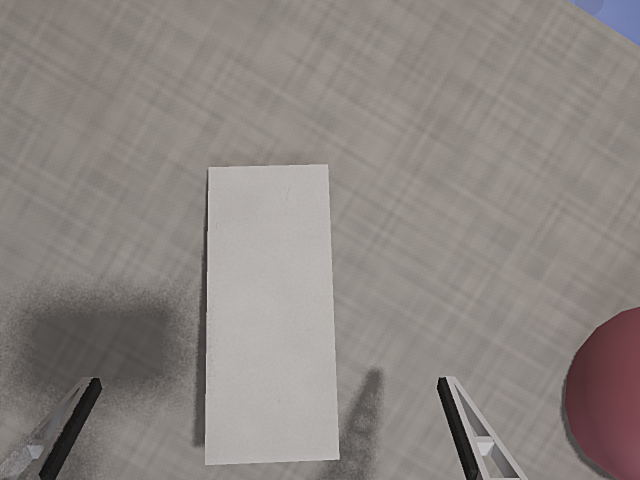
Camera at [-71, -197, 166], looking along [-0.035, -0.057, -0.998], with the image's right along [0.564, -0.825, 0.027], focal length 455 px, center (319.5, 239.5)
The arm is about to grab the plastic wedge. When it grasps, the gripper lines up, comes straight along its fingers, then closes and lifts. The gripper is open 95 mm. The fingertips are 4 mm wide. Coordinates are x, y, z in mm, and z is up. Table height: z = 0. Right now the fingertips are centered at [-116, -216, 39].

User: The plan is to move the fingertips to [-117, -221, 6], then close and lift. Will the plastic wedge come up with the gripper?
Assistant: Yes

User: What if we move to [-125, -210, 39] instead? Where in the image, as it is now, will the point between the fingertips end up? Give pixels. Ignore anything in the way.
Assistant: [237, 394]

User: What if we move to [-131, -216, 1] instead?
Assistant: [258, 374]
